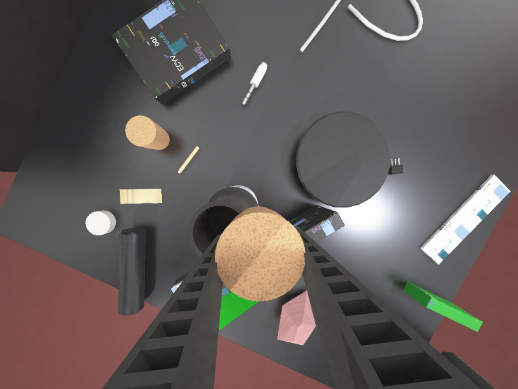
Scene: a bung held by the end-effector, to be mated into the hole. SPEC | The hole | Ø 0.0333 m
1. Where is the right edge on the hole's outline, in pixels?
[247, 232]
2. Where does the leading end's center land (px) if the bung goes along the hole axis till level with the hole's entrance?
[257, 229]
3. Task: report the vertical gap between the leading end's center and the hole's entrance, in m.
0.0012 m
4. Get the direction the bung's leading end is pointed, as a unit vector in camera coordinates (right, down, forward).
[-0.03, -0.06, 1.00]
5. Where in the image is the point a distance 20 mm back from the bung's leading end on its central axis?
[258, 239]
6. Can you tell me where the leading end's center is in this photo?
[257, 229]
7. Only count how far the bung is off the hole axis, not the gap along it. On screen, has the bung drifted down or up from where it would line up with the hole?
Up
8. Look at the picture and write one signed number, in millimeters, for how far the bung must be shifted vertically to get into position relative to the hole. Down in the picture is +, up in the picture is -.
+1.9 mm
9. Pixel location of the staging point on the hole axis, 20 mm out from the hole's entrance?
[213, 242]
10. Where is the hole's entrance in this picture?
[220, 232]
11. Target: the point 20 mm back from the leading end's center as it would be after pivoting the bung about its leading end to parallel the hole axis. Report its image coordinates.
[258, 239]
